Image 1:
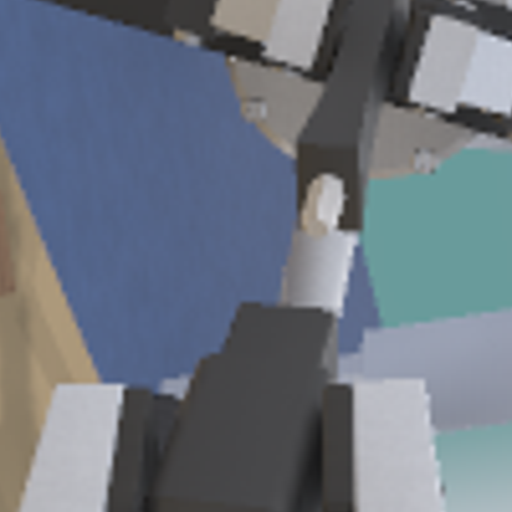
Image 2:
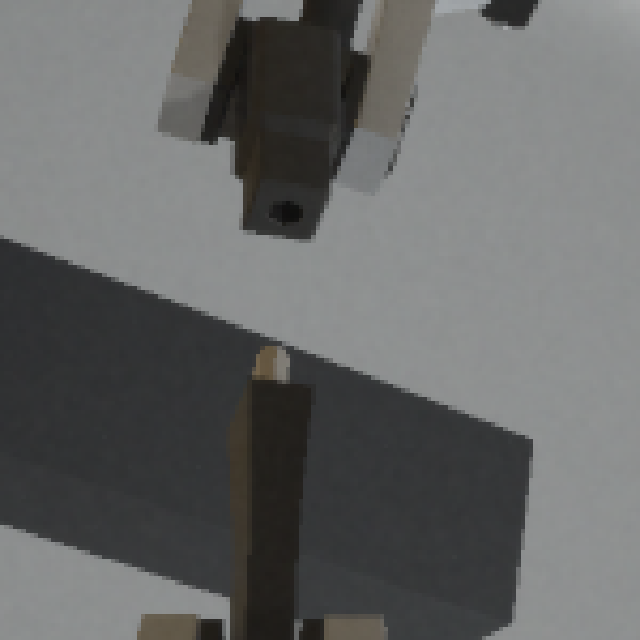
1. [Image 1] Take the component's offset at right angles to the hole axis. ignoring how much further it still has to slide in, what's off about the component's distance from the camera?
it's too far

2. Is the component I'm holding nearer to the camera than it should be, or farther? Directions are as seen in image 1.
It's farther than it should be.

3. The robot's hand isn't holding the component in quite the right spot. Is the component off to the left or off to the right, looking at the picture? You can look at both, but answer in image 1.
It's off to the left.

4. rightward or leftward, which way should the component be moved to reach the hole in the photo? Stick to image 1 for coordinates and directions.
rightward
